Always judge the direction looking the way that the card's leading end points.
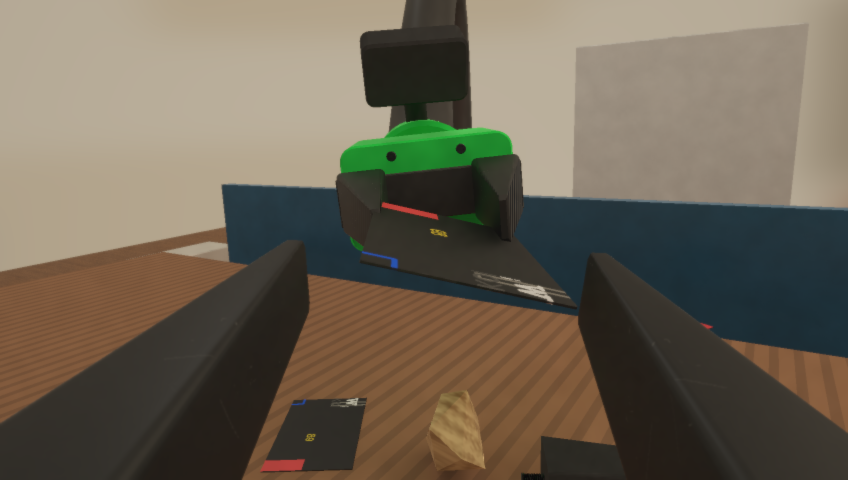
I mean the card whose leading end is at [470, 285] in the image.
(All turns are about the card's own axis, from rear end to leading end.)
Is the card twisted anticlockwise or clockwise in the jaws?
Anticlockwise

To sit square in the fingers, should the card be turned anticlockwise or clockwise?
Clockwise

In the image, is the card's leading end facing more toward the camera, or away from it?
Toward
